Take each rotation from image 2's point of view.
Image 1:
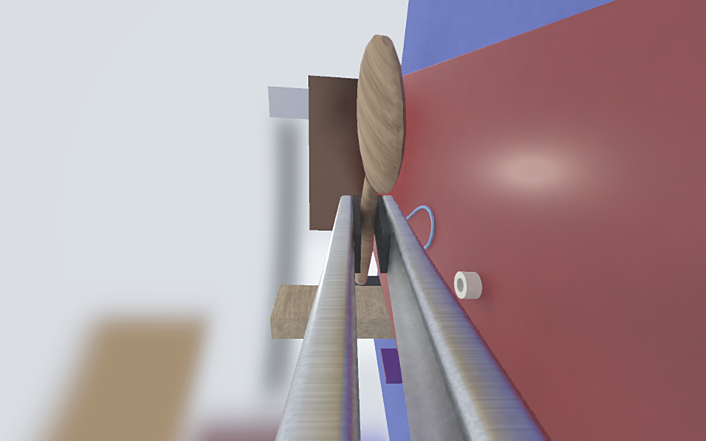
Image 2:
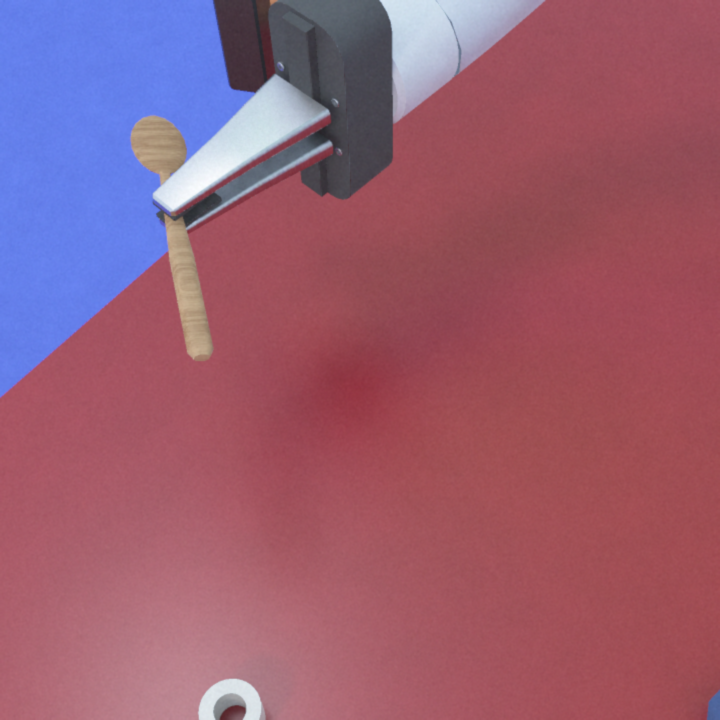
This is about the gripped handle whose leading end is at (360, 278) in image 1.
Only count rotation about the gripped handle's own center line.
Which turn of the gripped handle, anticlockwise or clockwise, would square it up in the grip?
anticlockwise
